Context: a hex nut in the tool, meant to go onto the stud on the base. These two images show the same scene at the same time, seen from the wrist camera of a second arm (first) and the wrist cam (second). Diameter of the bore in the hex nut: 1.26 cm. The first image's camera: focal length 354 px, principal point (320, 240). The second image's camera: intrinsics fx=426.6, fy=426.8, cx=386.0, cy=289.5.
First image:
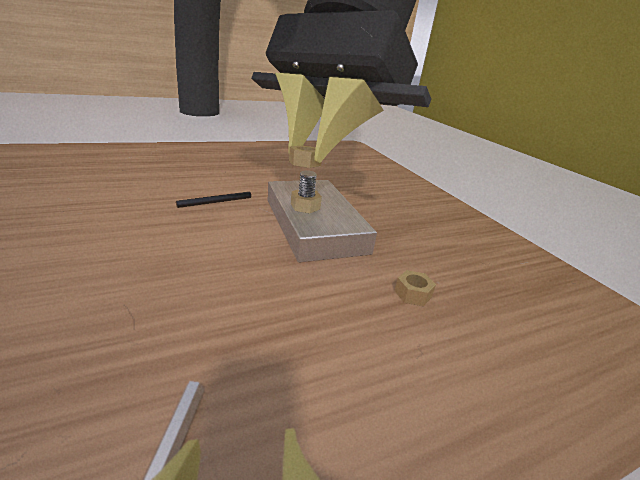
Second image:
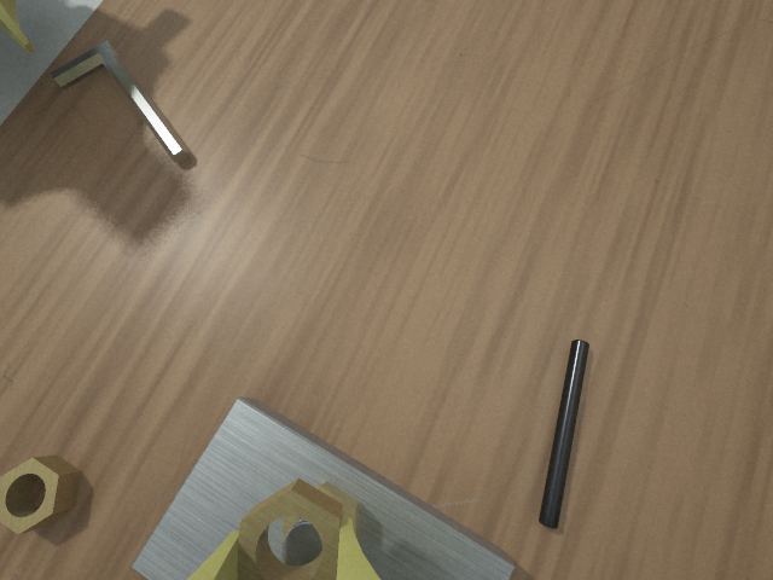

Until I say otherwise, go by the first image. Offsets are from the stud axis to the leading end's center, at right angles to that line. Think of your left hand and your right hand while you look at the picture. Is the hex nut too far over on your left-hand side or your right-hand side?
It's too far over on the left-hand side.
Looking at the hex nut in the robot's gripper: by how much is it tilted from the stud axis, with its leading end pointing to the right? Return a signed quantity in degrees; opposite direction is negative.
0
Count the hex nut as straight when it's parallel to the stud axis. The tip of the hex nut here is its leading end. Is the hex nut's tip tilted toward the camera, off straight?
Yes.
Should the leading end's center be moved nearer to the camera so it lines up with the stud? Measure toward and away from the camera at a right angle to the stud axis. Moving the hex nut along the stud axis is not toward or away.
no
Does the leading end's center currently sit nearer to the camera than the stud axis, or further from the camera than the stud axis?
nearer
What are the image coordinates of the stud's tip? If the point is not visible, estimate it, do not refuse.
(308, 173)
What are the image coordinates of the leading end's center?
(304, 164)
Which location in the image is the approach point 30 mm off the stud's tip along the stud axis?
(312, 129)
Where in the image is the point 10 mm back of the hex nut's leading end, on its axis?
(306, 148)
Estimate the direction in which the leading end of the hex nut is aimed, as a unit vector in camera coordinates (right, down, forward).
[-0.10, 0.91, 0.41]
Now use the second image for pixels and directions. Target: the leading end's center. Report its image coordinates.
(297, 533)
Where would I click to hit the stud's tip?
(306, 550)
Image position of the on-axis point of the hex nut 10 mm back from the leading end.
(289, 551)
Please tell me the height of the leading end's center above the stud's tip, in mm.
8 mm
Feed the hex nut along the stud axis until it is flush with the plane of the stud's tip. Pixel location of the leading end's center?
(305, 524)
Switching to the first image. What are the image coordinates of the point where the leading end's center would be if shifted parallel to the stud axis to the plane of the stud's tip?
(303, 174)
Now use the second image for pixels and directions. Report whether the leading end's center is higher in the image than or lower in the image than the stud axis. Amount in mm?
higher, 5 mm
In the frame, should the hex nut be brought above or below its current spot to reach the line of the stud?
Below
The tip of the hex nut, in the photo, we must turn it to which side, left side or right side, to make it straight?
right
